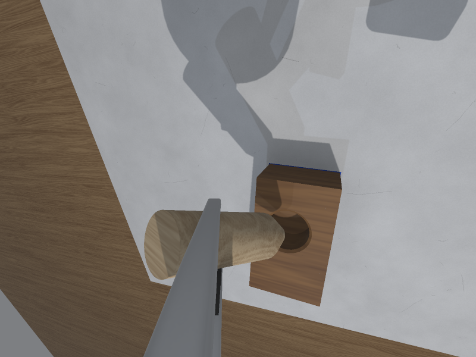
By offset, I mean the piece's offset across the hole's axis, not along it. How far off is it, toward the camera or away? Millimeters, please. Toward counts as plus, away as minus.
+6.9 mm

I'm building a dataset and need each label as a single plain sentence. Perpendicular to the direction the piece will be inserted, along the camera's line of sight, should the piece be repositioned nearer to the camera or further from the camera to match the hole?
It should be repositioned further from the camera.

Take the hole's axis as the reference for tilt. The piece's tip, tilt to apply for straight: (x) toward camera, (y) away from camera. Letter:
x

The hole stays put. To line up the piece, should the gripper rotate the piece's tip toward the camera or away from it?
Rotate the tip 14° toward the camera.

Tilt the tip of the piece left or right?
Left

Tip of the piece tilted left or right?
Right

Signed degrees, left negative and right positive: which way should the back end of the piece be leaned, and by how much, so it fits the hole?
+29°

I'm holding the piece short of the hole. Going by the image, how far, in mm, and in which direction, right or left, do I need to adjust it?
5.6 mm, right

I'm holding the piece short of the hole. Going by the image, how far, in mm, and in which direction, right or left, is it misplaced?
5.6 mm, left
